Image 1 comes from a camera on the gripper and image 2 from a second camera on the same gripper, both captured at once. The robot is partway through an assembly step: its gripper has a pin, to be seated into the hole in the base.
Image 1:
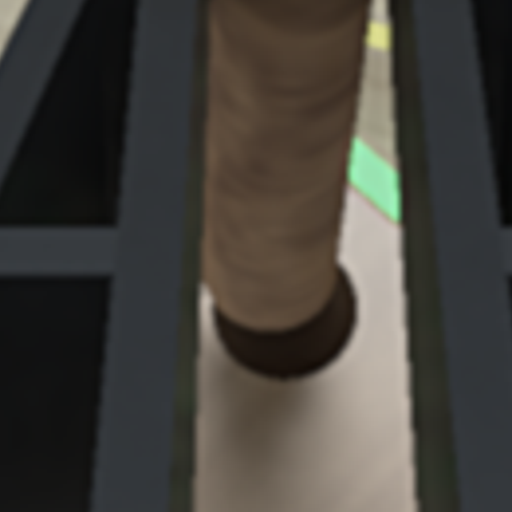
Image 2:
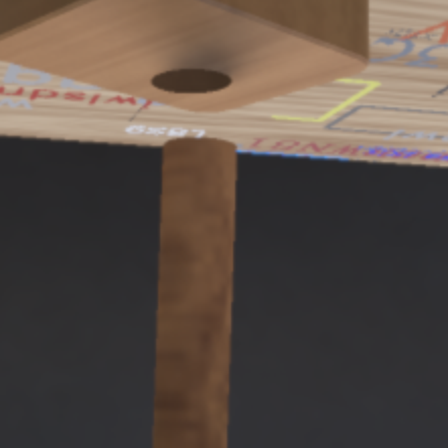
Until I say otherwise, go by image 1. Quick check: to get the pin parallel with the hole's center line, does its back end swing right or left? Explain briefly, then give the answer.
Leading end at [269, 262]
30 mm back along its center line: [282, 102]
If it were straight, that would be at [268, 104]
The difference has a component of 13.9 px right
At about 13.5 px/mm, that's 13.9 / 13.5 = 1.0 mm
Its back end leans asin(1.0 / 30) = 2° that way, so its leading end points left
Answer: Left
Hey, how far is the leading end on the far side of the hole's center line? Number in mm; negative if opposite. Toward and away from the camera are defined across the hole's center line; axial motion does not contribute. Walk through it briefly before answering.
Image 1: leading end at [269, 262], hole at [285, 308]
Image 2: leading end at [200, 146], hole at [191, 81]
Let g be the gap along the axis, d the offset away from image 1's camera, and s the offset to the right in image 1
s ≈ -1.4 mm
In image 1 it looks 3.6 mm out along the axis: 0.36 g + 0.93 d + 0.01 s = 3.6
In image 2 it looks 9.7 mm out along the axis: 0.96 g + 0.29 d = 9.7
Solving: g = 10.1 mm, d = 0.0 mm
Answer: 0.0
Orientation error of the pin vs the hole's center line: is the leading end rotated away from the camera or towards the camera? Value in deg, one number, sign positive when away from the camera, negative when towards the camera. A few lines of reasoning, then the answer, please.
Leading end at [269, 262]
30 mm back along its center line: [282, 102]
If it were straight, that would be at [268, 104]
The difference has a component of 1.6 px away from the camera
At about 12.49 px/mm, that's 1.6 / 12.49 = 0.1 mm
Its back end leans asin(0.1 / 30) = 0° that way
Answer: 0
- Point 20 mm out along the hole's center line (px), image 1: [285, 214]
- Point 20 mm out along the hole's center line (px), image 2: [191, 209]
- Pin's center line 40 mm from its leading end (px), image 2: [191, 402]
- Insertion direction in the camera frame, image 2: [0.00, -1.00, 0.03]
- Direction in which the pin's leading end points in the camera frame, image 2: [0.03, -1.00, 0.03]
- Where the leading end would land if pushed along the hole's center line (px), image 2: [200, 81]
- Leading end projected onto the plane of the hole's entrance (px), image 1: [269, 308]
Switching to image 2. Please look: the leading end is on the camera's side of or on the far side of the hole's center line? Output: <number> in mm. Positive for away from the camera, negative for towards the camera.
0.0
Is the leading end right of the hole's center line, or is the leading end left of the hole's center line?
Right
